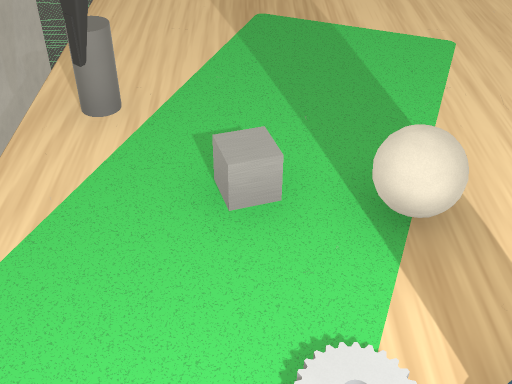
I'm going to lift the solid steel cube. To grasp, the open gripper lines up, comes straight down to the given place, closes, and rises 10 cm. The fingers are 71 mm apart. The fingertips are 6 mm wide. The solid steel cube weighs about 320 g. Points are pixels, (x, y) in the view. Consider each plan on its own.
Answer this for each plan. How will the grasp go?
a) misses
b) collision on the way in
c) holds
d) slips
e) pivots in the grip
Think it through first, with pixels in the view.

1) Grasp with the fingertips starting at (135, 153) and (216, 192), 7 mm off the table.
Way in: a finger hits the solid steel cube at (223, 155).
Answer: b

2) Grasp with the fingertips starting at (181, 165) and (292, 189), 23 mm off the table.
Way in: clear.
The fingers overlap it by 11 mm from their tips.
They meet a corner or a slope.
That's too steep for friction to hold.
Answer: d

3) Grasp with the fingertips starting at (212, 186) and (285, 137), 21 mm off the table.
Way in: clear.
The fingers overlap it by 14 mm from their tips.
Width at the pads: 42 mm
Once gripped, the pads press on it about 20° from head-on.
Weight: about 320 g
Center of mass: (247, 167), 0 mm horizontally from the middle of where it's gripped
The pads can hold that.
Answer: c
